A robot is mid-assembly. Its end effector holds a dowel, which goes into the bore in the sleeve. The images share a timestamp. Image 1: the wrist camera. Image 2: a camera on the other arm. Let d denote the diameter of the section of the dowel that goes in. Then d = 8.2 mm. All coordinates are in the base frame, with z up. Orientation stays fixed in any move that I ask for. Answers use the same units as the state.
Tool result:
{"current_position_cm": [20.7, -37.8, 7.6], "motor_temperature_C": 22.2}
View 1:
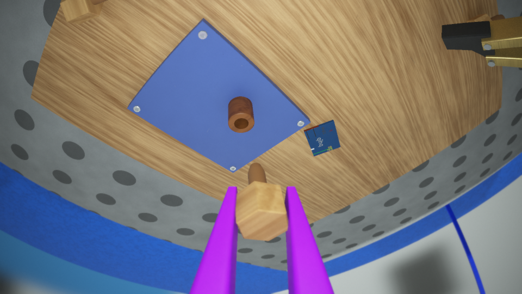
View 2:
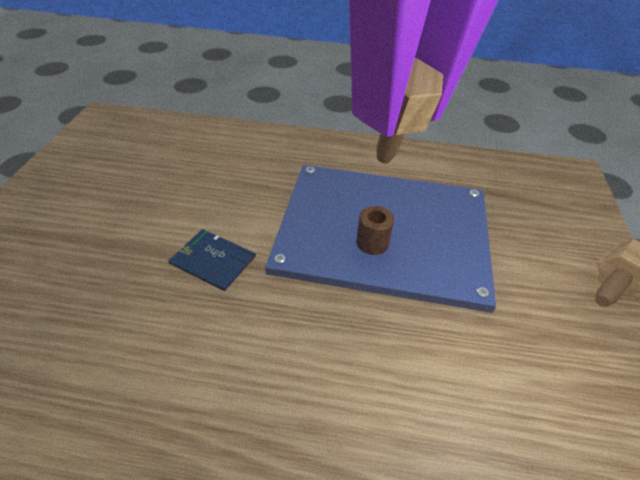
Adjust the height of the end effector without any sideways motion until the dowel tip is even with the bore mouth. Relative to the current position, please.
[0.0, 0.0, -3.5]
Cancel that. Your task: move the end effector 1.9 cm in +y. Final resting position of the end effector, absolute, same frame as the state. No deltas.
[20.7, -35.9, 7.6]
